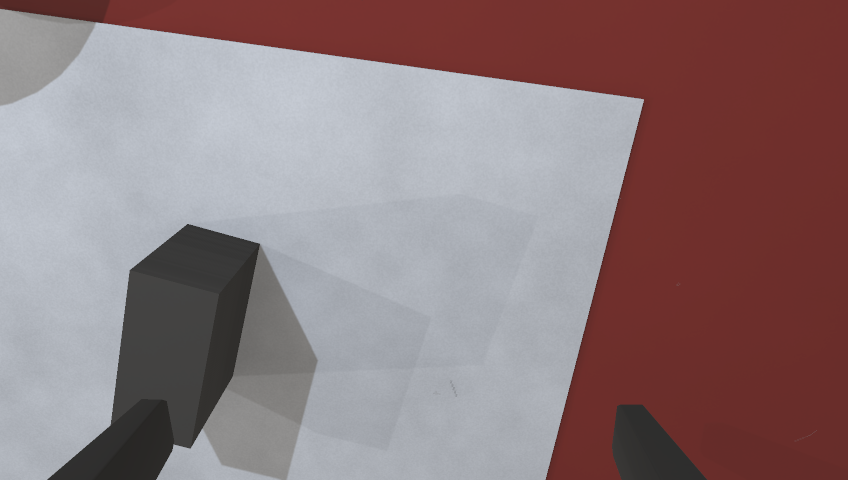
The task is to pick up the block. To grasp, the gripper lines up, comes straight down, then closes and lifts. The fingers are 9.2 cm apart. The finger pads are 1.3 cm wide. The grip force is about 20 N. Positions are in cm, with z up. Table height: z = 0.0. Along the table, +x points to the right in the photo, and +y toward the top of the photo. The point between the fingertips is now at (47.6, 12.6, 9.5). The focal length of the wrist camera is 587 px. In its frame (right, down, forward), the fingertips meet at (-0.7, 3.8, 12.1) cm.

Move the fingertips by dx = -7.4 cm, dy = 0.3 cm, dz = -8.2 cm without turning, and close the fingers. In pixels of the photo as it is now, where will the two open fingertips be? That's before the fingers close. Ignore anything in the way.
(56, 258) and (325, 259)

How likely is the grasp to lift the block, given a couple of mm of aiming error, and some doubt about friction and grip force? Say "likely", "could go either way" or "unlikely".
likely

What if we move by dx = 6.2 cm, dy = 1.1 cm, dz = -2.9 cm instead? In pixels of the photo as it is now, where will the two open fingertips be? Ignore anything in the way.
(463, 312) and (843, 314)

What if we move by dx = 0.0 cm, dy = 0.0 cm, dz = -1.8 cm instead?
(202, 373) and (592, 377)
